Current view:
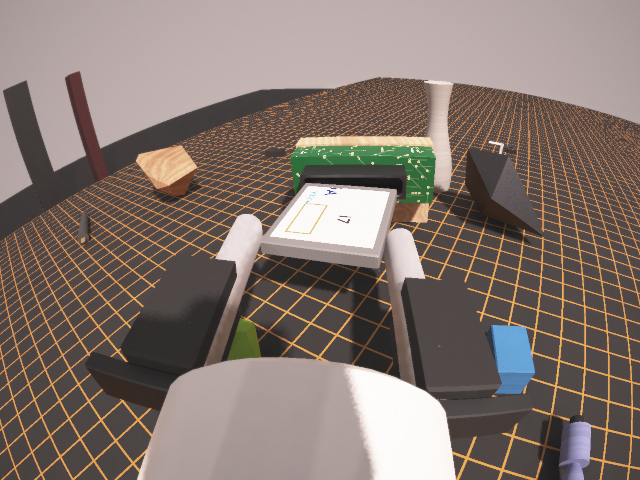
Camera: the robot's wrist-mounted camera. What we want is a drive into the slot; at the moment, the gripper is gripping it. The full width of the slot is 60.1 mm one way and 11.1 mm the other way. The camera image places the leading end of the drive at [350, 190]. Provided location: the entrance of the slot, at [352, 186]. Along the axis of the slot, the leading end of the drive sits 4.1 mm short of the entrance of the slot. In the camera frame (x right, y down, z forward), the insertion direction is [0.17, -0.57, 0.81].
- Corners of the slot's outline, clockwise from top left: [303, 178], [402, 179], [401, 195], [305, 194]
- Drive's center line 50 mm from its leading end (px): [325, 237]
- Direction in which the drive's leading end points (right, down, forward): [0.31, -0.56, 0.77]
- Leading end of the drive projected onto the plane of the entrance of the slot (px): [350, 187]
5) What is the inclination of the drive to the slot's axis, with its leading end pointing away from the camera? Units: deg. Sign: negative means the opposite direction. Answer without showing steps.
-2.4
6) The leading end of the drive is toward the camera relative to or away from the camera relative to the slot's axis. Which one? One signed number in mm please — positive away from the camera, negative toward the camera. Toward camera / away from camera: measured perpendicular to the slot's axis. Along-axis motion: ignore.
0.9
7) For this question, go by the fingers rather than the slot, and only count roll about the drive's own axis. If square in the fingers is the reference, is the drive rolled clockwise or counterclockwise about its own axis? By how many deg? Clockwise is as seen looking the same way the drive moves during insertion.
Counterclockwise, 9.3°
